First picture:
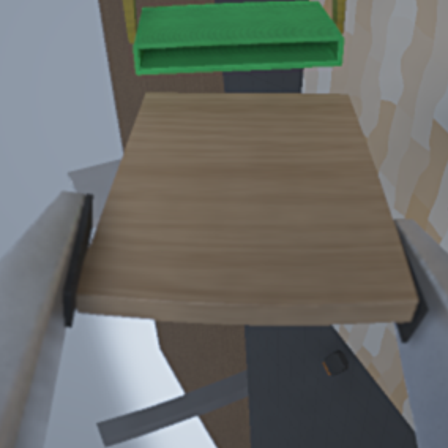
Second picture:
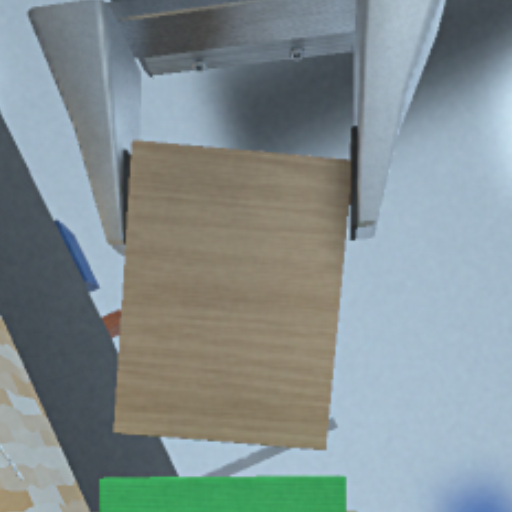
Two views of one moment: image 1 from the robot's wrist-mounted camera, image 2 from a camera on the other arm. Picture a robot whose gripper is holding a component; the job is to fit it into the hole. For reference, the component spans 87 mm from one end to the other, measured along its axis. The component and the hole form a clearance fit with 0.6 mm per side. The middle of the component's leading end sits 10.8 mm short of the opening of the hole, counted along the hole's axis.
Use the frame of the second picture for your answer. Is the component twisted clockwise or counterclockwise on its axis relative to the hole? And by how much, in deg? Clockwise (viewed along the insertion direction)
0°
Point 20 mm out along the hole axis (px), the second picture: [222, 409]
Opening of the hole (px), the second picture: [223, 477]
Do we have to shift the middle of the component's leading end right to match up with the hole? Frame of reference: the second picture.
Yes
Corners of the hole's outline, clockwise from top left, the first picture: [138, 50], [339, 42], [337, 61], [140, 69]
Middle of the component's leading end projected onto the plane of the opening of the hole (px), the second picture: [220, 475]
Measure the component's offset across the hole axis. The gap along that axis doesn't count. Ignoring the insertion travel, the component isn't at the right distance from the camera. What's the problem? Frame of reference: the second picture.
It's too far from the camera.
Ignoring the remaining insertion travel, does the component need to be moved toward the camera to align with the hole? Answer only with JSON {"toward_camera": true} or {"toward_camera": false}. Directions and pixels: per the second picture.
{"toward_camera": true}
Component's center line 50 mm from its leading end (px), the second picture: [233, 280]
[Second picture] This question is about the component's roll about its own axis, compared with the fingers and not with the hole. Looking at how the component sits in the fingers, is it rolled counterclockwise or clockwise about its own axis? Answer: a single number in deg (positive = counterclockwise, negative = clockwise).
9
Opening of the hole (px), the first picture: [240, 55]
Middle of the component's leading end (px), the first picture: [247, 101]
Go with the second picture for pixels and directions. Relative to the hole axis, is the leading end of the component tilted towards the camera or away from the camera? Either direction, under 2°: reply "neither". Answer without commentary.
Away
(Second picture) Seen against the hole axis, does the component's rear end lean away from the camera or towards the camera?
Towards
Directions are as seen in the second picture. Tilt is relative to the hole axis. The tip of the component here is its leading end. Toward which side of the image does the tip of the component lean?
Left
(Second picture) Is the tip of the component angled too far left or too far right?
Too far left
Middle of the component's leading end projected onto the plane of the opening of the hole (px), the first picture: [244, 86]
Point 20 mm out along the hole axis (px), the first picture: [246, 83]
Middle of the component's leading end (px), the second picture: [220, 441]
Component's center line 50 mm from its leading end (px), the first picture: [247, 196]
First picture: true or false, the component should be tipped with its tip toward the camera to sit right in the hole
true
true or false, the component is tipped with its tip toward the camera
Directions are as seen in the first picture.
false
